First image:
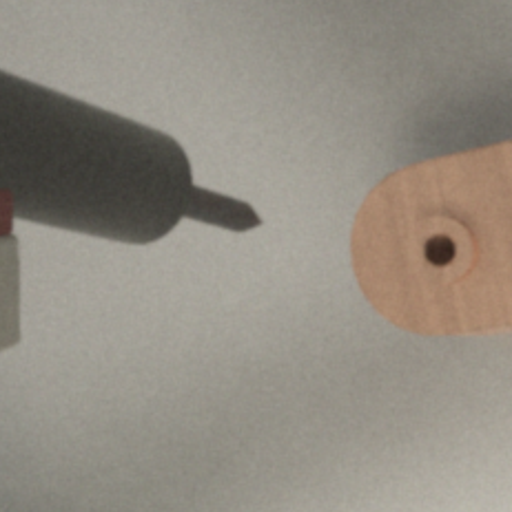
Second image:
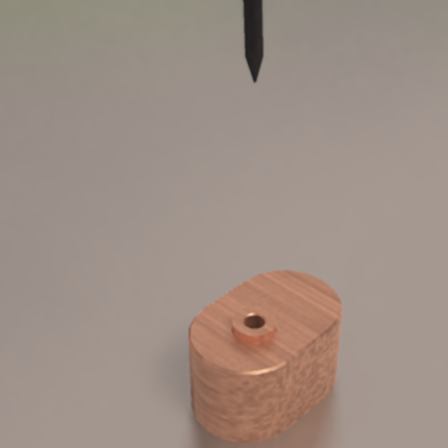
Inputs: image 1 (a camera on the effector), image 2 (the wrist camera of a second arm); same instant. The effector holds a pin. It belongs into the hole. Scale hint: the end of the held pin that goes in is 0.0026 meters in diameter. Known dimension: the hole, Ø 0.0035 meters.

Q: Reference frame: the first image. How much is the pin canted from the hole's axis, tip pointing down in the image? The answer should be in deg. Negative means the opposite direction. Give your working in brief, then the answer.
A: Tip at [260, 223]
30 mm back along its center line: [57, 160]
If it were straight, that would be at [54, 191]
The difference has a component of 30.9 px up in the image
At about 15.9 px/mm, that's 30.9 / 15.9 = 1.9 mm
Its rear end leans asin(1.9 / 30) = 4° that way, so its tip points down in the image
=> 4
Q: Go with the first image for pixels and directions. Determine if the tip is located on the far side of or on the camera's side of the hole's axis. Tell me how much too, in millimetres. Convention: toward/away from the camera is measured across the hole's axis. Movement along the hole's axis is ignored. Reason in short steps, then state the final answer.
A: The first image: tip at [260, 223], hole at [439, 249]
The second image: tip at [254, 82], hole at [254, 320]
Let g be the gap along the axis, d the offset away from the first image's camera, and s the offset downward in the first image
s ≈ 0.0 mm
In the first image it looks 14.1 mm out along the axis: 0.31 g + 0.95 d = 14.1
In the second image it looks 32.8 mm out along the axis: 0.75 g - 0.31 d - 0.59 s = 32.8
Solving: g = 43.9 mm, d = 0.5 mm
=> 0.5 mm to the far side
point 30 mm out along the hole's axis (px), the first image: [331, 233]
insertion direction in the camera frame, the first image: [0.55, 0.14, 0.83]
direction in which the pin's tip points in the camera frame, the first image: [0.54, 0.20, 0.82]
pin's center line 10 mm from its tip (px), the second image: [253, 11]
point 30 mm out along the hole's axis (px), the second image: [256, 167]
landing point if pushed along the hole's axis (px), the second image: [252, 321]
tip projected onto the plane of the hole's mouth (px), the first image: [435, 249]
